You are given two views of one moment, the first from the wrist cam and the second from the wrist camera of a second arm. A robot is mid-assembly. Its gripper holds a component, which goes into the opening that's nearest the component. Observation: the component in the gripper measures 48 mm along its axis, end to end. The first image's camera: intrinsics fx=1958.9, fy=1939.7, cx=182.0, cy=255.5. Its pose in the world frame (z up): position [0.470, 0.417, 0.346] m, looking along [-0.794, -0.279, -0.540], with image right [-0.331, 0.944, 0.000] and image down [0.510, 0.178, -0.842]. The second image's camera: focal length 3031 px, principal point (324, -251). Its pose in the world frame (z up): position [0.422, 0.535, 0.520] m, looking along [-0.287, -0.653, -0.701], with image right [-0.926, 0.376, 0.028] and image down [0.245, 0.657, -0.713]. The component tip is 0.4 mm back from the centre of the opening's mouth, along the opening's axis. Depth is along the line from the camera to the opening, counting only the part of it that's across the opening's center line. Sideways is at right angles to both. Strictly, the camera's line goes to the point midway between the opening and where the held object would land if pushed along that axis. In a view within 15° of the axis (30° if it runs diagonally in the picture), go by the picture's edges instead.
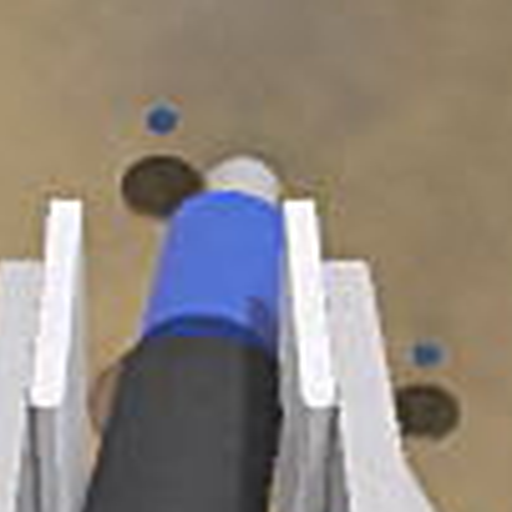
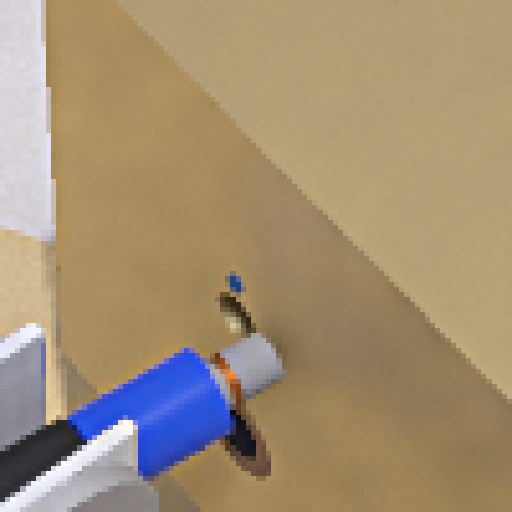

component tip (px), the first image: (243, 187)
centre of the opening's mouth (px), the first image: (162, 190)
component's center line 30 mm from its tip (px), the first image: (182, 479)
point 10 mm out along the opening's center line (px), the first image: (154, 268)
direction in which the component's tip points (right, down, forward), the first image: [0.14, -0.59, 0.80]
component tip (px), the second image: (269, 355)
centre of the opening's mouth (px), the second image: (236, 317)
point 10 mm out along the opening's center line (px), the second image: (153, 372)
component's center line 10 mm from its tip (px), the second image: (180, 406)
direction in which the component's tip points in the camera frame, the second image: [0.84, -0.41, 0.36]
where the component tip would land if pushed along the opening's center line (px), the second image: (273, 353)
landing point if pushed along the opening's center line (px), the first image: (243, 184)
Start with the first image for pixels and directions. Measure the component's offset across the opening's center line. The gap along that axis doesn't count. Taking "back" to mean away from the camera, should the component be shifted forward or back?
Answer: back
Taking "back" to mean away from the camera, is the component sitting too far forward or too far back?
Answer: too far forward
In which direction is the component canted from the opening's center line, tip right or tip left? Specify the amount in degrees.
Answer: right, 5.7 degrees
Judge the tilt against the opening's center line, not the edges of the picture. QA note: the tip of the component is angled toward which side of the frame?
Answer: Right
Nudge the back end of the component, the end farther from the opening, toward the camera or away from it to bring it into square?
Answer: Toward the camera
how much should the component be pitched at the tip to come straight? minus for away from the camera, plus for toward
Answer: -3.9°
